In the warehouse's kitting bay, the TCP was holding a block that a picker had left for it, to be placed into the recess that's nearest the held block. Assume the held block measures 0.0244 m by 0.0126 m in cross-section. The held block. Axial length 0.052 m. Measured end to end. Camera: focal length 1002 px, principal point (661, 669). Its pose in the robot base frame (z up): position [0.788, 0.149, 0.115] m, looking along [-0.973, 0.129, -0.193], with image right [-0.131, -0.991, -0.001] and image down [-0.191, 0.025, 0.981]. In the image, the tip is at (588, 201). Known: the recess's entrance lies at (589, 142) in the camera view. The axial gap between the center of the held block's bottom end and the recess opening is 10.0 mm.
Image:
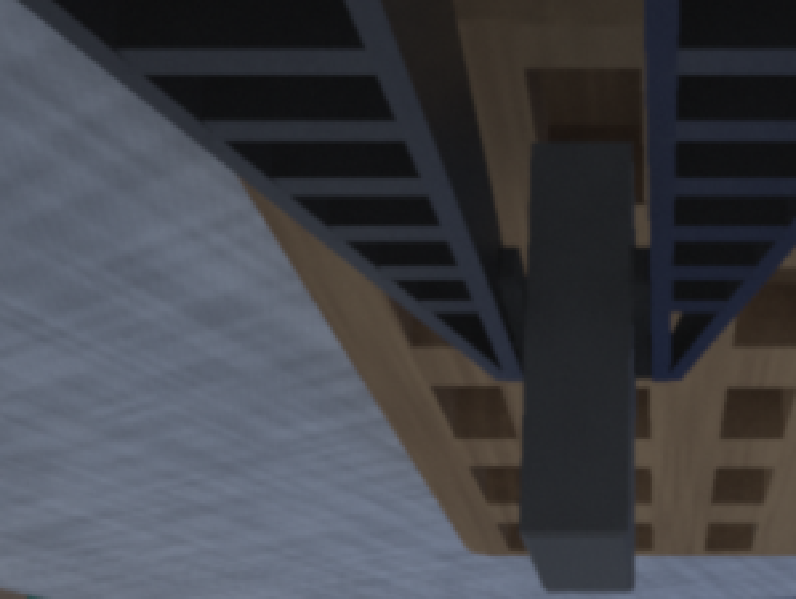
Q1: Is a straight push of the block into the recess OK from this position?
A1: Not yet. Move the block 1.0 mm away from the camera. Then push it straight in.
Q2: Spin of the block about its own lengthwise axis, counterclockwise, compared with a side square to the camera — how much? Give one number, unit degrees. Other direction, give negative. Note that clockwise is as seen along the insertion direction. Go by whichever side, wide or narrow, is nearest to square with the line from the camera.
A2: 5
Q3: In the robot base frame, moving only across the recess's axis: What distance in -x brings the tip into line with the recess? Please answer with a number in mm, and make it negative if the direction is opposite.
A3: 1.0
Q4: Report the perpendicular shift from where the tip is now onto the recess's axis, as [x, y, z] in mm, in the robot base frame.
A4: [-1.0, 0.2, 0.0]
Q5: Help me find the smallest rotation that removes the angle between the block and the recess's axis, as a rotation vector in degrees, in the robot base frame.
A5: [0, 0, 0]
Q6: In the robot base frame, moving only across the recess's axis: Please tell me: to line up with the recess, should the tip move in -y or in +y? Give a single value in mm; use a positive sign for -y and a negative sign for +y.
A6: -0.2
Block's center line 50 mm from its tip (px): (582, 551)
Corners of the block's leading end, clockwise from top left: (537, 141), (627, 142), (632, 252), (555, 252)
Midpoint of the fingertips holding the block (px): (588, 365)
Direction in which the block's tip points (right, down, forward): [0.00, -0.98, 0.19]
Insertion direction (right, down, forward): [0.00, -0.98, 0.19]
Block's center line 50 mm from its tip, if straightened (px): (582, 552)
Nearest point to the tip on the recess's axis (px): (588, 206)
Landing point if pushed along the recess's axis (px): (589, 137)
